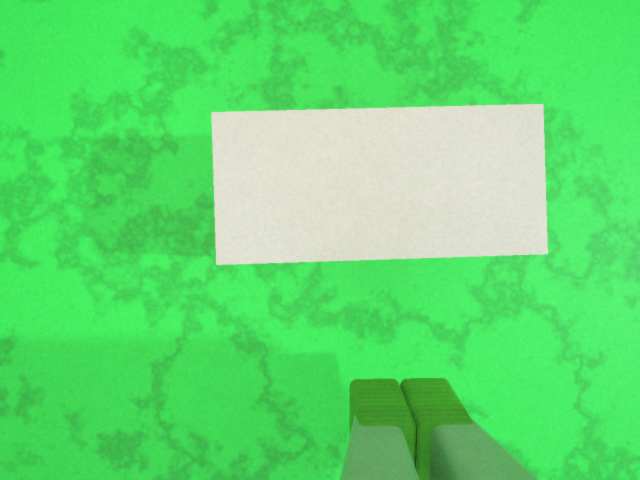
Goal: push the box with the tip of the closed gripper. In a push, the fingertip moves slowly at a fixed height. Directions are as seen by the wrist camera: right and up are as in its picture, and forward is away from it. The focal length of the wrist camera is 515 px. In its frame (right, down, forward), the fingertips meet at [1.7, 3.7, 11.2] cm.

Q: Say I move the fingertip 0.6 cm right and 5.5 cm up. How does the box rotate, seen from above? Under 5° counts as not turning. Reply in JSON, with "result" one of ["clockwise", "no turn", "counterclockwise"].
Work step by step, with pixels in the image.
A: The push goes from [398, 412] to [424, 160].
In the image, it goes mostly up.
The center of mass is at [368, 192].
The push's line passes right of the center of mass.
Pushing up, right of the center of mass, turns it counterclockwise.
Answer: {"result": "counterclockwise"}

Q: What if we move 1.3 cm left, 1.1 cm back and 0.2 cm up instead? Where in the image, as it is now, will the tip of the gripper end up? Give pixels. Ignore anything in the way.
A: [340, 422]

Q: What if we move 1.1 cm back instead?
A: [406, 430]
